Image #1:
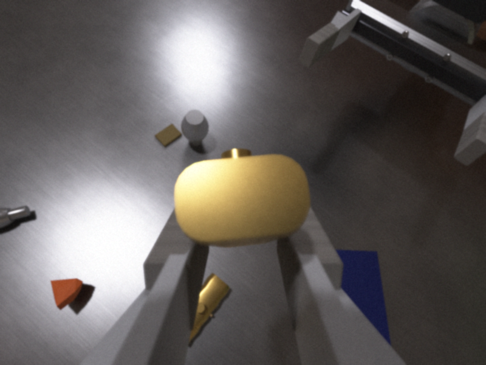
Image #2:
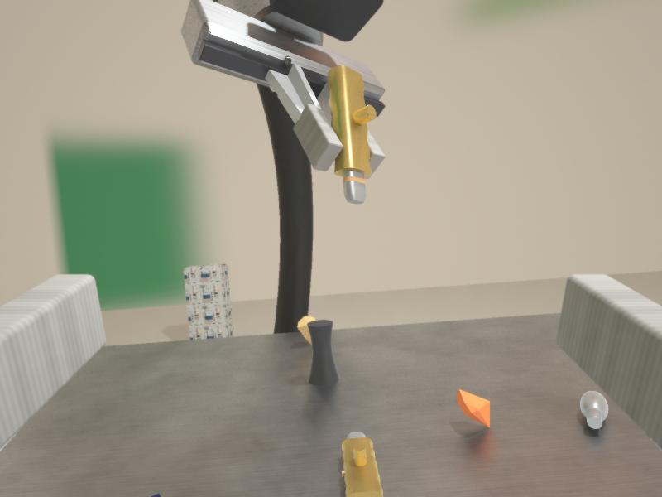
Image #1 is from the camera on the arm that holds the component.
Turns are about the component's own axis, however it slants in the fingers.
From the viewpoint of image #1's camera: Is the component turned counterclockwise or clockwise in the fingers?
Counterclockwise
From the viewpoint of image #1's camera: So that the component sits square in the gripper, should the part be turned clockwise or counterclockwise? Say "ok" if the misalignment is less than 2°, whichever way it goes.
Clockwise
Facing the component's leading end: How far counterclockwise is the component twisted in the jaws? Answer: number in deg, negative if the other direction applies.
-5.9
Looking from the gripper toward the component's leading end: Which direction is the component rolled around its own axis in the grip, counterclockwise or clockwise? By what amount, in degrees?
5.9° counterclockwise
